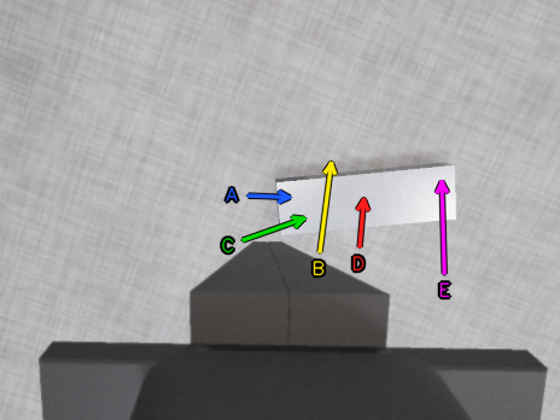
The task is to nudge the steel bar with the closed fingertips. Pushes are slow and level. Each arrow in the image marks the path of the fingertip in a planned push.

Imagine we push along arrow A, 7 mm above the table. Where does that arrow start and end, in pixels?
From (248, 195) to (289, 197)

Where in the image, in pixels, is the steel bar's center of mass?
(363, 198)

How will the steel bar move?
It slides along with almost no turn.
